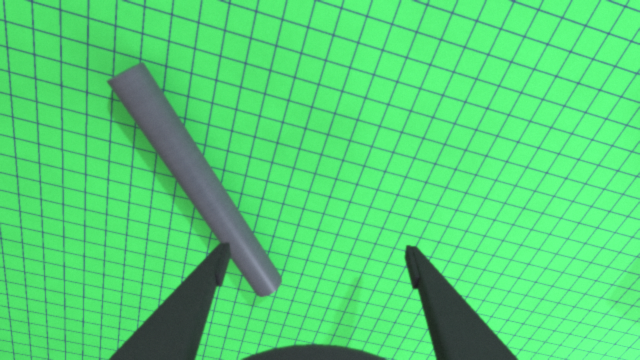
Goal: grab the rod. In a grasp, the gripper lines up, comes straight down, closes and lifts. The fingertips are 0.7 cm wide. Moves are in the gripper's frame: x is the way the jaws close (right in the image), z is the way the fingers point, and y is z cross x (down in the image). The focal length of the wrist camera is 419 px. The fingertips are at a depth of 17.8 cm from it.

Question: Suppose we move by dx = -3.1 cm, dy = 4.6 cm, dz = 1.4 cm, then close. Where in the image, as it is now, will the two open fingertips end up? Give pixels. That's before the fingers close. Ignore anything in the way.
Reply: [183, 301] and [329, 303]

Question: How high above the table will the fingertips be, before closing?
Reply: 1.9 cm

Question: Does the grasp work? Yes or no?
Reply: No

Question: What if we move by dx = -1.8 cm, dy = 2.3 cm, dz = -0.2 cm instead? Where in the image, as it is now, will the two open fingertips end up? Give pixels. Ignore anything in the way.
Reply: [194, 291] and [359, 293]

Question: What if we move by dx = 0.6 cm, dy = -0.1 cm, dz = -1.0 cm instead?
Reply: [240, 261] and [424, 263]

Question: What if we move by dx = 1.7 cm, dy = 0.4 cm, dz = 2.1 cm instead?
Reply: [276, 227] and [432, 229]

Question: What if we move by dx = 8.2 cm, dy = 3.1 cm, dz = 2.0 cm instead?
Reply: [407, 274] and [554, 276]

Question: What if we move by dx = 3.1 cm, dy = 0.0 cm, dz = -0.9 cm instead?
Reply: [303, 264] and [486, 266]
